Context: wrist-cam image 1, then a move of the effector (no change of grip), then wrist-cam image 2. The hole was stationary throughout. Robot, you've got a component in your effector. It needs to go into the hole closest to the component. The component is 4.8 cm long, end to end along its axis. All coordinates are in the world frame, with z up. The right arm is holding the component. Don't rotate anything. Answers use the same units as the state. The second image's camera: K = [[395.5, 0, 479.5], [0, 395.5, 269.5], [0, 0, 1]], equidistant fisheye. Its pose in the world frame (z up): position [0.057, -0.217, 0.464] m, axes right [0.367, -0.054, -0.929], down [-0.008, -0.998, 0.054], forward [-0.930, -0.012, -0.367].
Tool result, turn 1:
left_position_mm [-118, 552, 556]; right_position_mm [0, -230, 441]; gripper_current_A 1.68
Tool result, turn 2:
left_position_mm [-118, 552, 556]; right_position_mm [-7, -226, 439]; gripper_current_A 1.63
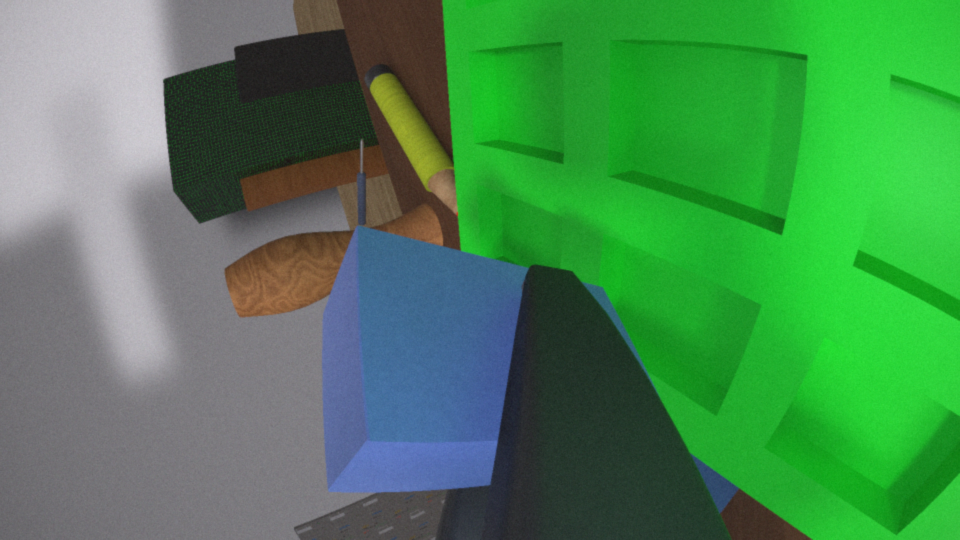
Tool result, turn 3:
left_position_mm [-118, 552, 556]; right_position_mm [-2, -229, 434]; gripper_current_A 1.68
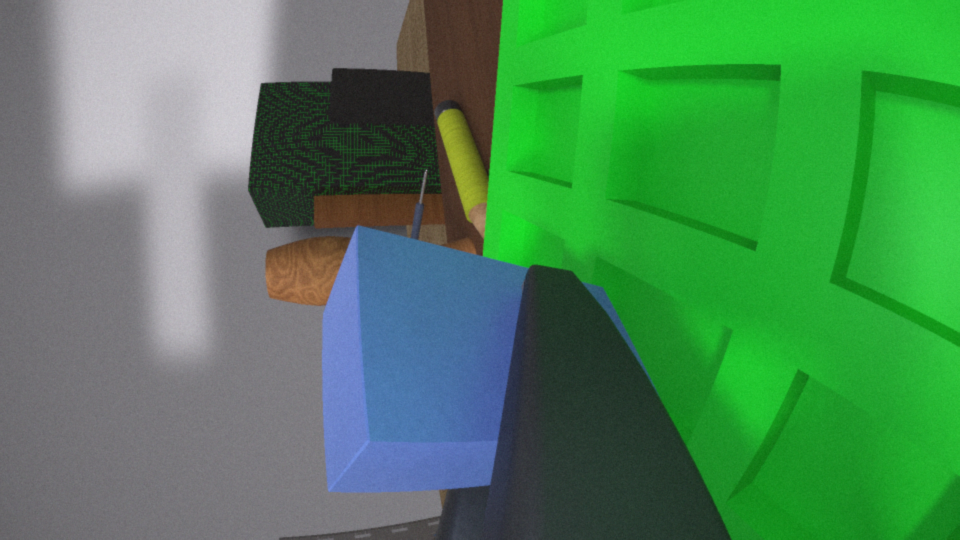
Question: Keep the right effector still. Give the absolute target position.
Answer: [-2, -229, 434]

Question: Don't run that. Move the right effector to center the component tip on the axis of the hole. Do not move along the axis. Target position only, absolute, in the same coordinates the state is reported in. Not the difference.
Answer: [0, -225, 434]

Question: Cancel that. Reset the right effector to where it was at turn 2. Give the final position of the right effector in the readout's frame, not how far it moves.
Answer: [-7, -226, 439]
